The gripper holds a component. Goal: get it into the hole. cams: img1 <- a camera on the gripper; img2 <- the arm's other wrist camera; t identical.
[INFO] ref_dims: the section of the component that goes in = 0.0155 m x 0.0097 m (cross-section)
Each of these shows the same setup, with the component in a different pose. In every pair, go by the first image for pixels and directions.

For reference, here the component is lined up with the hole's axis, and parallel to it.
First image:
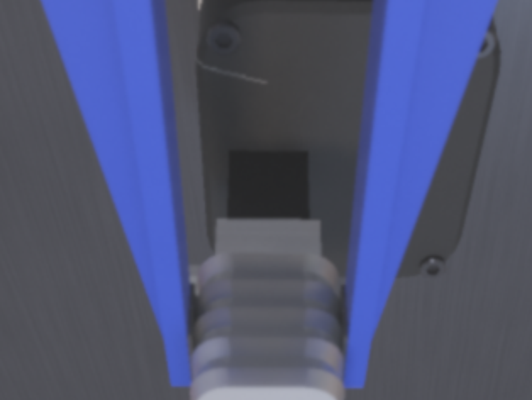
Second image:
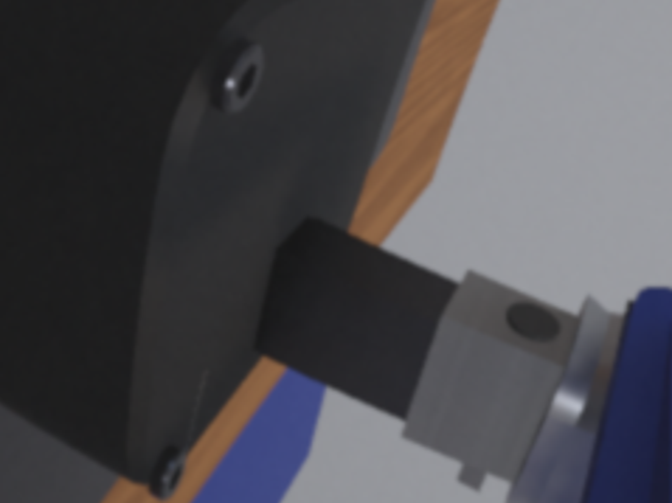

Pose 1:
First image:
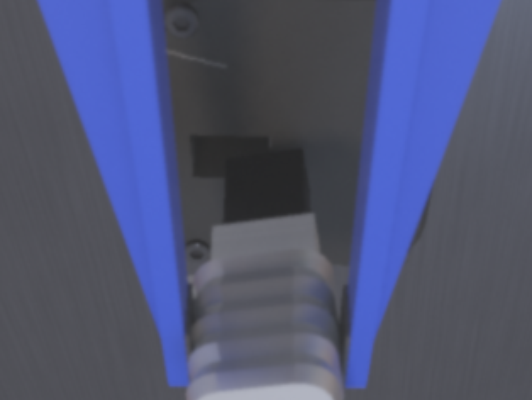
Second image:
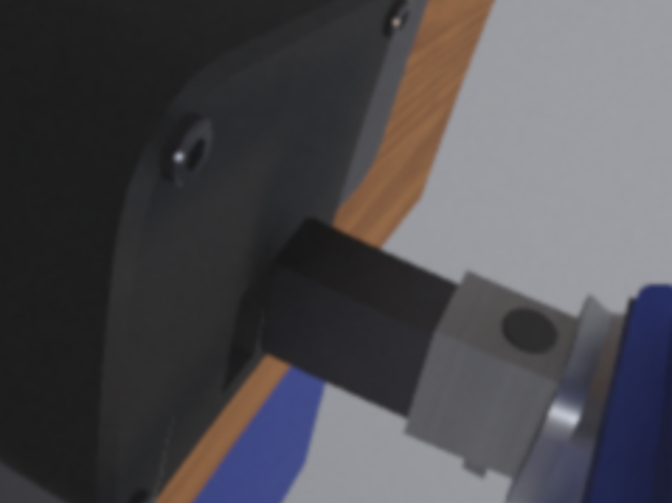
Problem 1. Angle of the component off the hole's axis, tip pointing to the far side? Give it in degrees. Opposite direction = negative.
0

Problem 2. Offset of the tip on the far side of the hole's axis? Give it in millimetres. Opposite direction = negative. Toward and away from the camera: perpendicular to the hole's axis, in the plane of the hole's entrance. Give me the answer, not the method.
1.1

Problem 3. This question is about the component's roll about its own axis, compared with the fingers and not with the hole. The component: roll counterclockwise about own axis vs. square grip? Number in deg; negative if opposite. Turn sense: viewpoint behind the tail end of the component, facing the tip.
10
